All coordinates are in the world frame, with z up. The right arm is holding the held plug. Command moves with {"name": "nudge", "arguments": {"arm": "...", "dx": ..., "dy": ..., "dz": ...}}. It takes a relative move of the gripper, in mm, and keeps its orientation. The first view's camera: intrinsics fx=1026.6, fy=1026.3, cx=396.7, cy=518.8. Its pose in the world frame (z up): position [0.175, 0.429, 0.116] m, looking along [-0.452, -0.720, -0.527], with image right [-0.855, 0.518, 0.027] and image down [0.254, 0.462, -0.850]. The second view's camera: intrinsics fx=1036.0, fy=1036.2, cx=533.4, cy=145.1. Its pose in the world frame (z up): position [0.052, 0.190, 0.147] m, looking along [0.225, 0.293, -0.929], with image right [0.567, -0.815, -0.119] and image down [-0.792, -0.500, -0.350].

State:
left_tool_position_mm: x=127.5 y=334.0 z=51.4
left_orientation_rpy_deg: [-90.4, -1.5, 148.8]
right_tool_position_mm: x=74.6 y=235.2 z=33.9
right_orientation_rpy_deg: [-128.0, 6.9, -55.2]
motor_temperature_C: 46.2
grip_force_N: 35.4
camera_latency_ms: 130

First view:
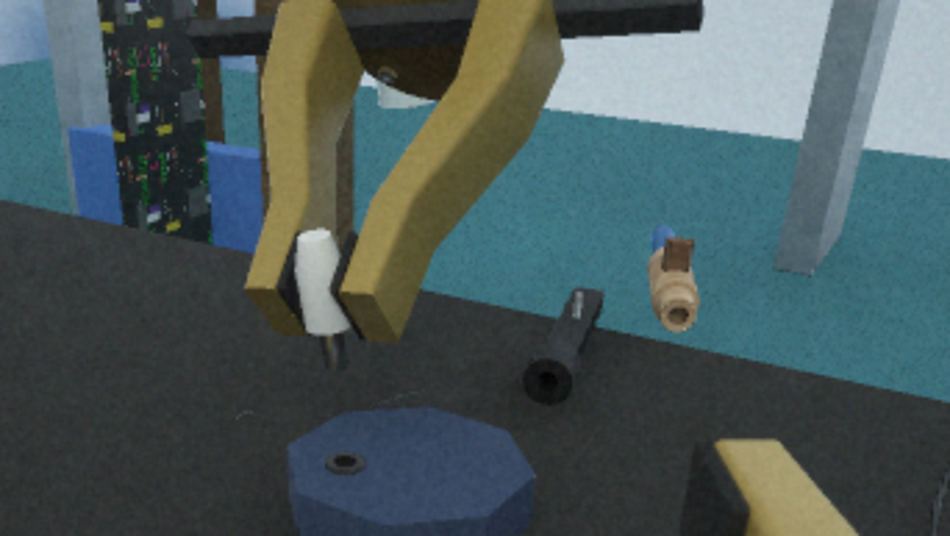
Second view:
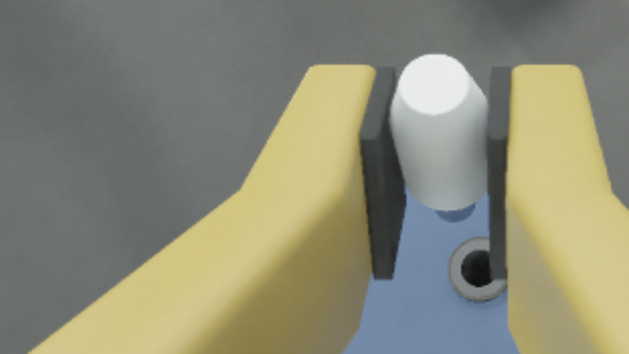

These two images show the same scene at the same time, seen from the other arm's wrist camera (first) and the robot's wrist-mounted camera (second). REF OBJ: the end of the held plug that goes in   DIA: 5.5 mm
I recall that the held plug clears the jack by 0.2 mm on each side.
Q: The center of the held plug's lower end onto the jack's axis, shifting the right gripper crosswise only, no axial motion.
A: {"name": "nudge", "arguments": {"arm": "right", "dx": -2.3, "dy": -0.4, "dz": 0.0}}
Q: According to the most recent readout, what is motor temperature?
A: 46.2 C
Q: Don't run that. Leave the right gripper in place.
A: {"name": "nudge", "arguments": {"arm": "right", "dx": 0.0, "dy": 0.0, "dz": 0.0}}
